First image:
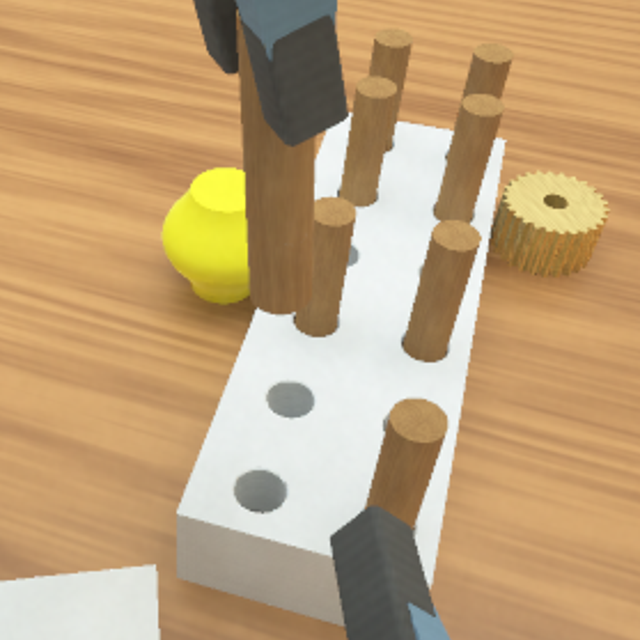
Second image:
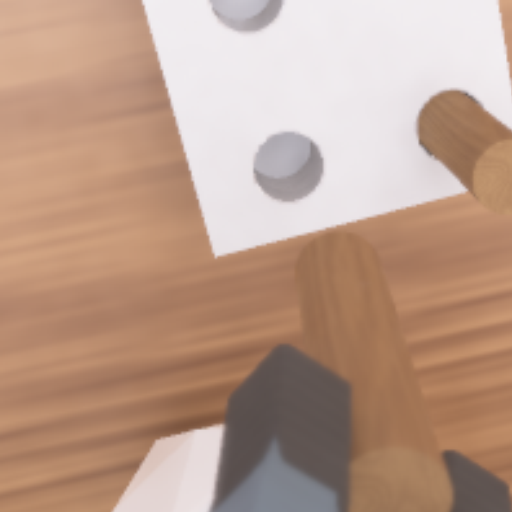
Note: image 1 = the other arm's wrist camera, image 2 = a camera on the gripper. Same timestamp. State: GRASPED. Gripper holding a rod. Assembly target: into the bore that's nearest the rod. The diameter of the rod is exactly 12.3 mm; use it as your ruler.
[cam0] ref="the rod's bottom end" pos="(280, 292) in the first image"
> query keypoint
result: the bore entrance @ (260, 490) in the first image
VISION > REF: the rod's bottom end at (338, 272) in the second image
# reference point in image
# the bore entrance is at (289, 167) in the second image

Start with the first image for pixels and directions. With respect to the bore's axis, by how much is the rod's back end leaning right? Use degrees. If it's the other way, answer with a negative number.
-4.9
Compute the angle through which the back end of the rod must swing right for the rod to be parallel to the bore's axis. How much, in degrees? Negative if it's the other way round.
4.9
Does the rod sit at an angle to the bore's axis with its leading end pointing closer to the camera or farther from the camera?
farther
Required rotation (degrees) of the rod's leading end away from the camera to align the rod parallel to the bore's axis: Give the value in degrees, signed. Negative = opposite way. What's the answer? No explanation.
-2.4
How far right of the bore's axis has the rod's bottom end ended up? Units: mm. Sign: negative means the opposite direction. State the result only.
0
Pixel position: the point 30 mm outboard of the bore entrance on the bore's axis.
(268, 413)
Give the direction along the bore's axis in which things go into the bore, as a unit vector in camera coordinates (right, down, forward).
[0.00, 0.66, 0.75]
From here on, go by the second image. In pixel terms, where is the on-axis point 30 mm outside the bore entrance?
(309, 210)
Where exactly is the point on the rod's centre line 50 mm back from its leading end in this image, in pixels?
(380, 455)
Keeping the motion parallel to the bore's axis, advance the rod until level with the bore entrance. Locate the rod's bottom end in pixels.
(285, 163)
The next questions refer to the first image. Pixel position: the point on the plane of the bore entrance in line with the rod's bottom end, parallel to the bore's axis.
(259, 486)
